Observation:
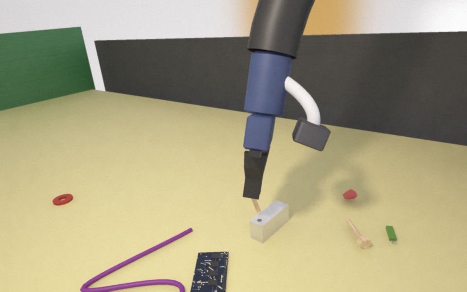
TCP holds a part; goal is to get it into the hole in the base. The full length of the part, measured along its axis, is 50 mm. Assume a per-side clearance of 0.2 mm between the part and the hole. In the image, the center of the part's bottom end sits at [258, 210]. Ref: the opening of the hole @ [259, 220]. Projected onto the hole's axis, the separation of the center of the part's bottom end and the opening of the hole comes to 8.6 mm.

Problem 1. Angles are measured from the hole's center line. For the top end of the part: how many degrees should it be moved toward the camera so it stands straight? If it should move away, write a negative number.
-14°
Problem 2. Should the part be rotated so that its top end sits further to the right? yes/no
yes
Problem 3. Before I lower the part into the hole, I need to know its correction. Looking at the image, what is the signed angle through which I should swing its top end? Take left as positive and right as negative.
-13°
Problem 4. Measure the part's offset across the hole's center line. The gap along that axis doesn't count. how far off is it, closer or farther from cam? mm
farther, 8.2 mm
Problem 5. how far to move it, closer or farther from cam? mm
closer, 8.2 mm
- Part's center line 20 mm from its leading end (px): [254, 200]
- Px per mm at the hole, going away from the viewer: 0.5
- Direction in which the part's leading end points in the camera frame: [0.30, 0.77, 0.56]
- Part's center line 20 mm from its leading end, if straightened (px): [257, 197]
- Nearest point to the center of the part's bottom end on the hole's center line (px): [259, 214]
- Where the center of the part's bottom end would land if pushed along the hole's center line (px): [258, 216]
